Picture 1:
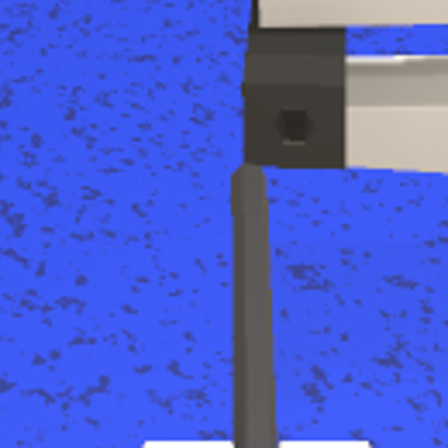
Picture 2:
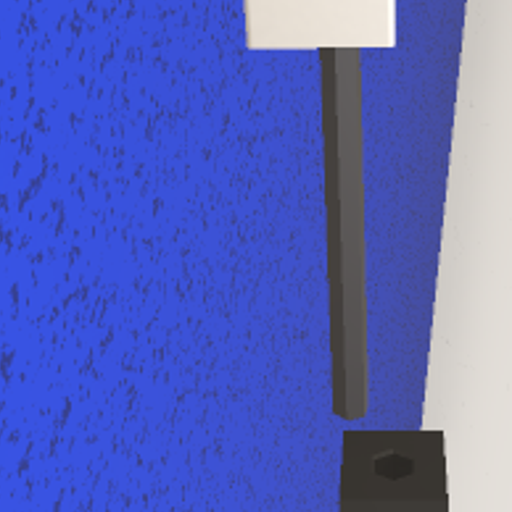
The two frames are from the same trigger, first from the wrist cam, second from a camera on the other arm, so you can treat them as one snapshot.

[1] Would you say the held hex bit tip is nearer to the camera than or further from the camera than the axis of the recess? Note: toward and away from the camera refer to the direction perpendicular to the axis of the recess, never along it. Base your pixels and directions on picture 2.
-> further
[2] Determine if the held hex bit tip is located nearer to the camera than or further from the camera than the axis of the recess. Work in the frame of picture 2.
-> further
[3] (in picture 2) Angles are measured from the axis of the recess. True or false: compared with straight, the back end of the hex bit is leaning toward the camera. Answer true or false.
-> true
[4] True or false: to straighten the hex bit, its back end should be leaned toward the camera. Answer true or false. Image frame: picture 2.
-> false
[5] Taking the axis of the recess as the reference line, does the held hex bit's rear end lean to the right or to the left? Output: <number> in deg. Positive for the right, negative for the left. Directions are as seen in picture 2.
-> -1
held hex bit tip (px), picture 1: (249, 176)
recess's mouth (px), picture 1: (294, 126)
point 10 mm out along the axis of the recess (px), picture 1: (290, 190)
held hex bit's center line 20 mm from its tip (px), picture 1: (252, 324)
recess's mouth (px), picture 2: (393, 464)
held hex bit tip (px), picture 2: (350, 410)
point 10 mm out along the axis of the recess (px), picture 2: (393, 360)
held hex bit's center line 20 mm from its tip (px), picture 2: (344, 207)
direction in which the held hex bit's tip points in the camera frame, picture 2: [0.02, 0.94, 0.35]
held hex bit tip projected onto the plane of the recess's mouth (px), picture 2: (351, 435)
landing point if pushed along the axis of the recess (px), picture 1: (250, 160)
